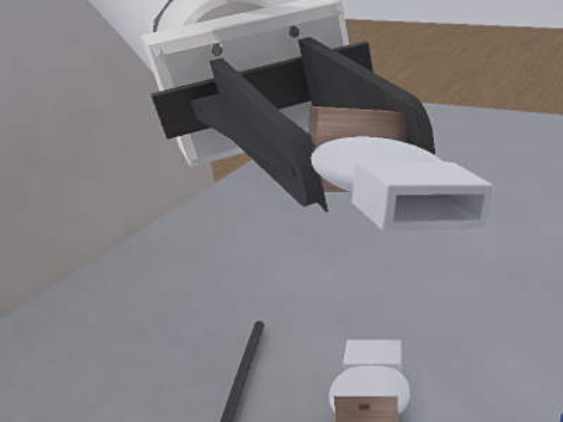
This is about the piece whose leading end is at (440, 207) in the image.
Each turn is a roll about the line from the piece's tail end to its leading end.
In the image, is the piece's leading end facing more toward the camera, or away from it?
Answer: Toward

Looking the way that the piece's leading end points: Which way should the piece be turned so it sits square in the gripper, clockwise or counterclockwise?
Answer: Clockwise
